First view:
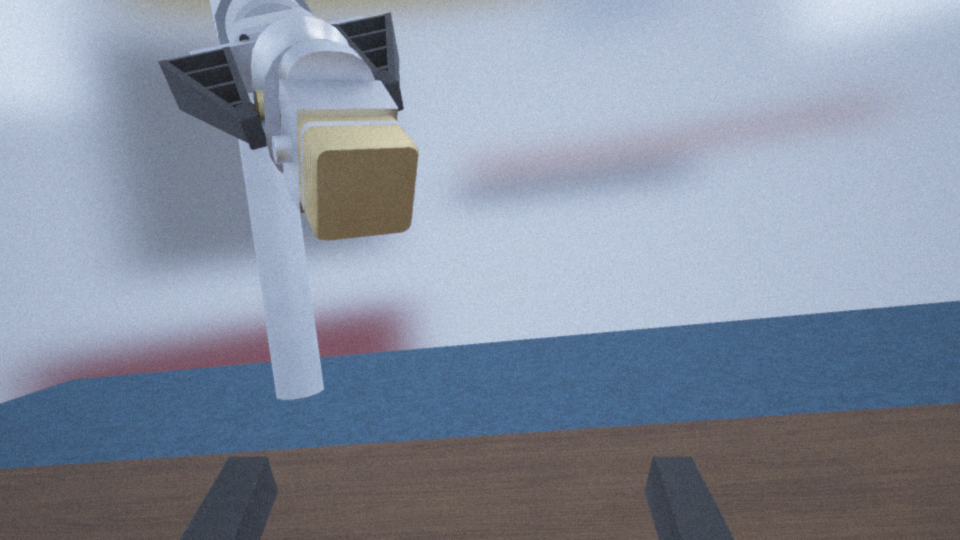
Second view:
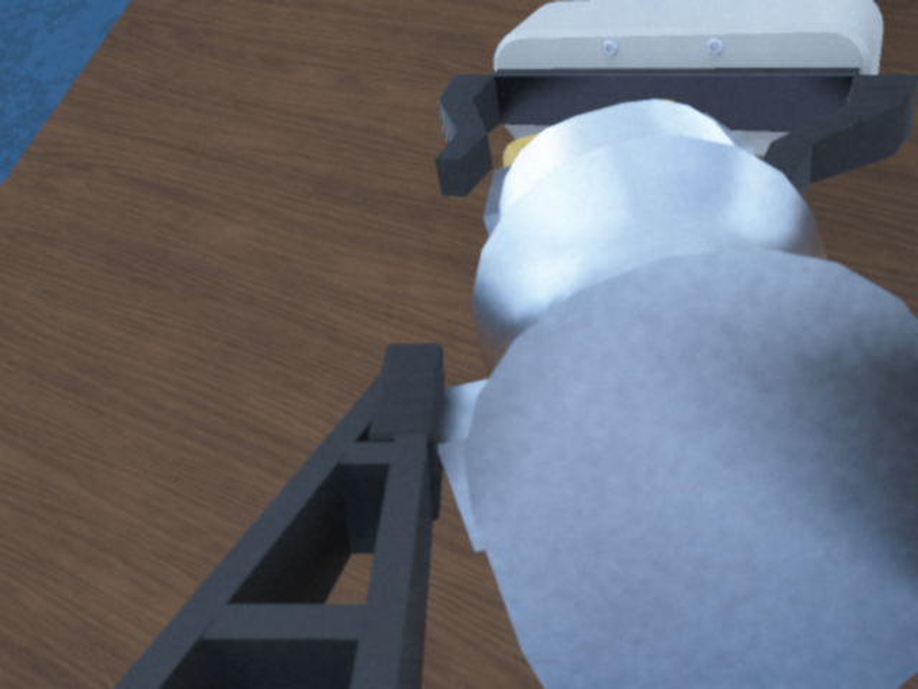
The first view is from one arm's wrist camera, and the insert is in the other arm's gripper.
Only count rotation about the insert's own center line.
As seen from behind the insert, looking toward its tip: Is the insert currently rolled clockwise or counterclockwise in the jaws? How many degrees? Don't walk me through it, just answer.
Counterclockwise, 14°
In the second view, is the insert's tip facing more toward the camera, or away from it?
Away
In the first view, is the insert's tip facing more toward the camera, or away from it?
Toward
